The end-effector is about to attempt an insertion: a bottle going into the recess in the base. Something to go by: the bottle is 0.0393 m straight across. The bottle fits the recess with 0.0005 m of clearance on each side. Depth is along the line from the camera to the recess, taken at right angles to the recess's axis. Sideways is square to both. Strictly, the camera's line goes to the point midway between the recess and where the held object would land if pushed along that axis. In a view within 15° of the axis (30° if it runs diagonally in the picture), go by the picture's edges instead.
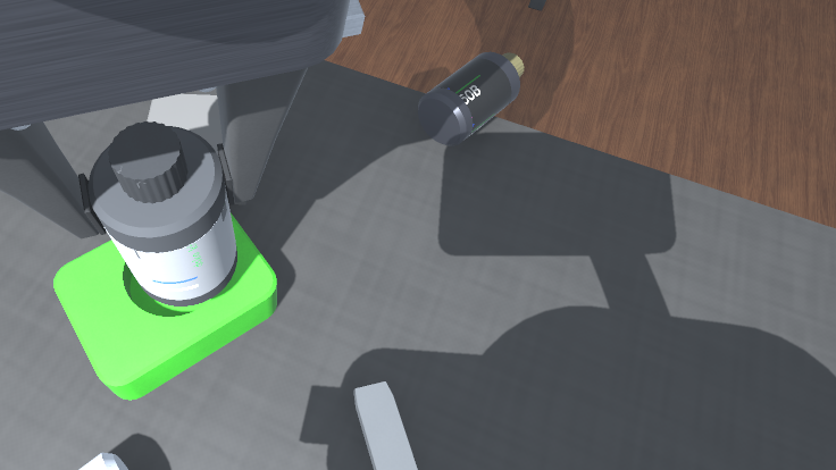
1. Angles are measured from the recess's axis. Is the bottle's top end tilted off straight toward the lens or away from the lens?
Toward the lens, 2 degrees.
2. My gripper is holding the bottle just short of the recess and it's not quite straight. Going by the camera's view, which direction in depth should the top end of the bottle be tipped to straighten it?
Away from the camera
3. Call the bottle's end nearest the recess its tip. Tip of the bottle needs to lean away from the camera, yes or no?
No
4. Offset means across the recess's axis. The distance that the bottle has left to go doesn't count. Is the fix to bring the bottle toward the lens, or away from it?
Away from the lens, 2.5 mm.
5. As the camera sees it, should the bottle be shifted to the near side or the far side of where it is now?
the far side
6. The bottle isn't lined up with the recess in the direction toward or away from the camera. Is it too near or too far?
Too near
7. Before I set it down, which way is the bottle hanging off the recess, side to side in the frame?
Right
